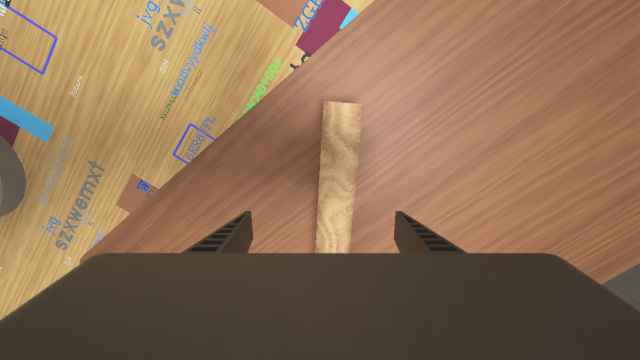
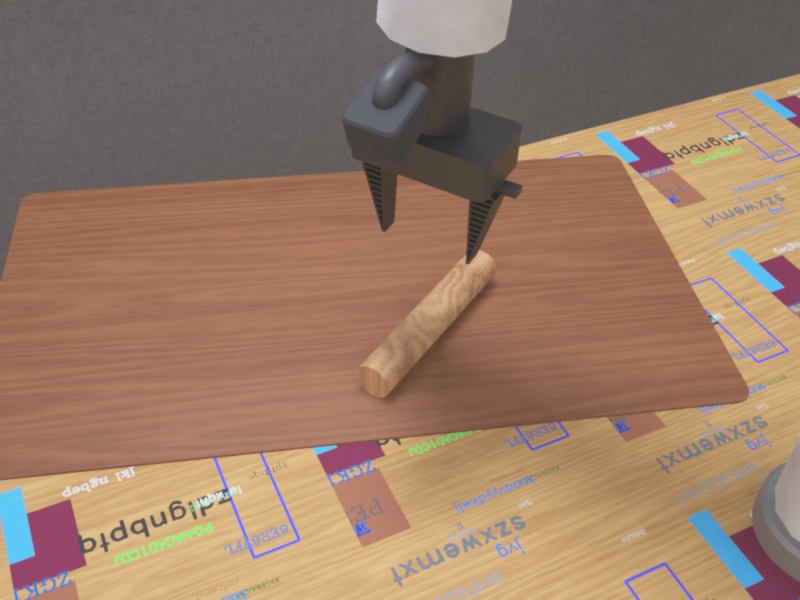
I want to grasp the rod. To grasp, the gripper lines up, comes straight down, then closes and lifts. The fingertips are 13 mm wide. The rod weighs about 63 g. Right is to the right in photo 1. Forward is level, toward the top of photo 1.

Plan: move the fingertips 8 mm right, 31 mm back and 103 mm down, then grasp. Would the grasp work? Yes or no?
Yes

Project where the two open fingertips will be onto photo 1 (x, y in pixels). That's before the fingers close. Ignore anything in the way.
[294, 204] and [371, 204]
